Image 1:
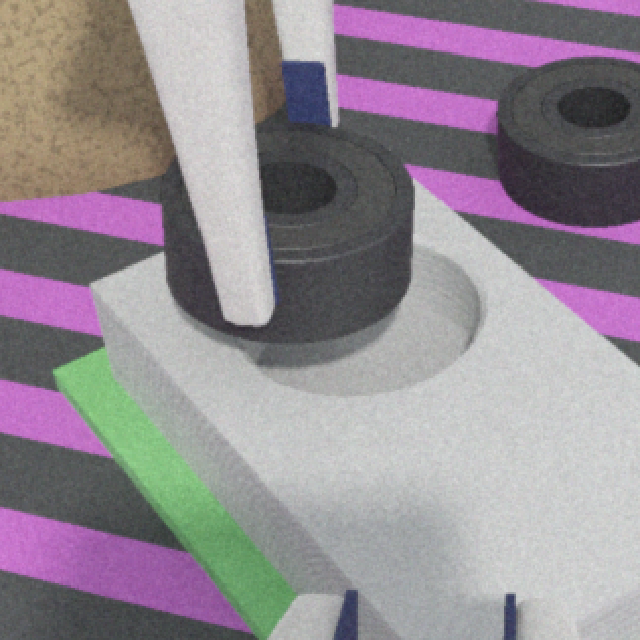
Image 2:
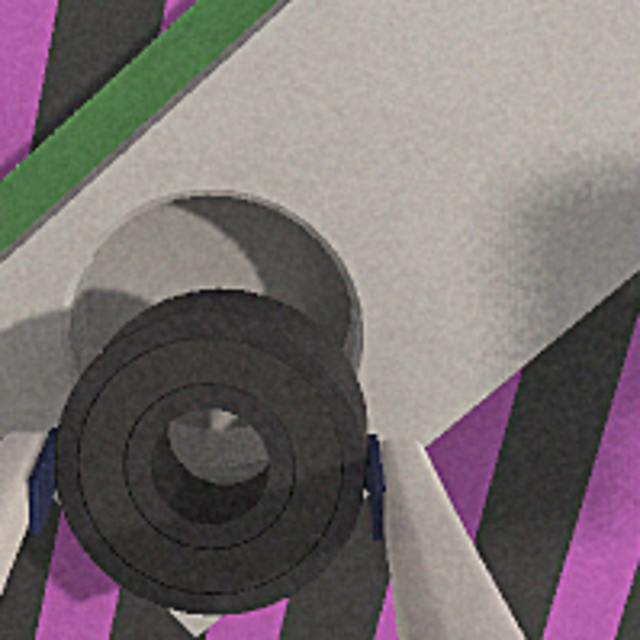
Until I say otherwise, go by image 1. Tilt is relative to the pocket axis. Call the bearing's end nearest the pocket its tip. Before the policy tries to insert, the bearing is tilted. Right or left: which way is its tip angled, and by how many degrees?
Left, 6 degrees
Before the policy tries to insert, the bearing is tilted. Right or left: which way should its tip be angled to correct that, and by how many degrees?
Right, 6 degrees
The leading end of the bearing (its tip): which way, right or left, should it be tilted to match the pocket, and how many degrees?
Right, 6°
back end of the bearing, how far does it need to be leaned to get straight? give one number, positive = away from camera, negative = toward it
-2°
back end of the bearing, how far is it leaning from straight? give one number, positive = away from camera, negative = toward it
+2°
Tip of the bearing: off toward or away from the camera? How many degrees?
Toward, 2°
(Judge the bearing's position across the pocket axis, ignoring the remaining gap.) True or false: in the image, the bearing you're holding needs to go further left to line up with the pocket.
False
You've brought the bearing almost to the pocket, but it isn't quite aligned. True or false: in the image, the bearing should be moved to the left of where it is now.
False
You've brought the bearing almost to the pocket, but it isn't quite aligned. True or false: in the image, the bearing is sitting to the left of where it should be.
True
